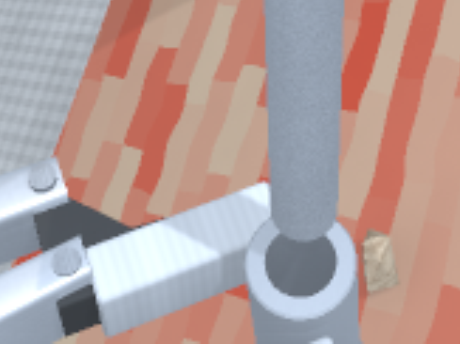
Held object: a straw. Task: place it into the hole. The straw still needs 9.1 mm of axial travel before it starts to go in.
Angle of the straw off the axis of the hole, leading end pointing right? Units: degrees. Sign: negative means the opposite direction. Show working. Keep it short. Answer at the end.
Leading end at [304, 208]
30 mm back along its center line: [304, 93]
If it were straight, that would be at [295, 104]
The difference has a component of 9.7 px right
At about 7.48 px/mm, that's 9.7 / 7.48 = 1.3 mm
Its rear end leans asin(1.3 / 30) = 2° that way, so its leading end points left
So: -2
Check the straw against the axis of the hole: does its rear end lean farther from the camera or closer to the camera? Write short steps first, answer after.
Leading end at [304, 208]
30 mm back along its center line: [304, 93]
If it were straight, that would be at [295, 104]
The difference has a component of 9.8 px farther from the camera
At about 6.76 px/mm, that's 9.8 / 6.76 = 1.4 mm
Its rear end leans asin(1.4 / 30) = 3° that way, so its leading end points closer to the camera
So: farther
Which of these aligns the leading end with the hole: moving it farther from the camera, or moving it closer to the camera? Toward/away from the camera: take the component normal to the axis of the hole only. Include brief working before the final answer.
Leading end at [304, 208], hole at [300, 261]
Gap along the axis ≈ 9.1 mm
Pushed straight in, it lands at [306, 236]
Its miss has a component of 23.7 px farther from the camera
Scale that way ≈ 6.49 px/mm
Offset = 23.7 / 6.49 = 3.7 mm
So: closer
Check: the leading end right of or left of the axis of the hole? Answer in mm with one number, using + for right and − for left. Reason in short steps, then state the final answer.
Leading end at [304, 208], hole at [300, 261]
Gap along the axis ≈ 9.1 mm
Pushed straight in, it lands at [306, 236]
Its miss has a component of 7.7 px right
Scale that way ≈ 6.61 px/mm
Offset = 7.7 / 6.61 = 1.2 mm
So: 1.2
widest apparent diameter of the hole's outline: 73 px
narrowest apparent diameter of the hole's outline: 71 px
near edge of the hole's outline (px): [303, 297]
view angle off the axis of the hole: 24°
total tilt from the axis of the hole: 4°
